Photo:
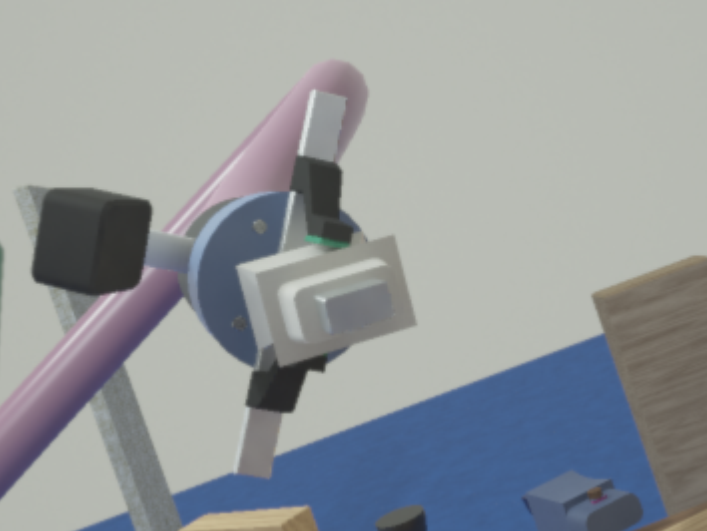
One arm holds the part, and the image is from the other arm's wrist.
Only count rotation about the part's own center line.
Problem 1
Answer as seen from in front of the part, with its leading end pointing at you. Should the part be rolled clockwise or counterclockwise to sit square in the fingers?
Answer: Clockwise

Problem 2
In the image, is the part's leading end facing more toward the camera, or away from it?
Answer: Toward

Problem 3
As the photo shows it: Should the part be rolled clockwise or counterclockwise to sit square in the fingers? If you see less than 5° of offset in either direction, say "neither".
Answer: Clockwise
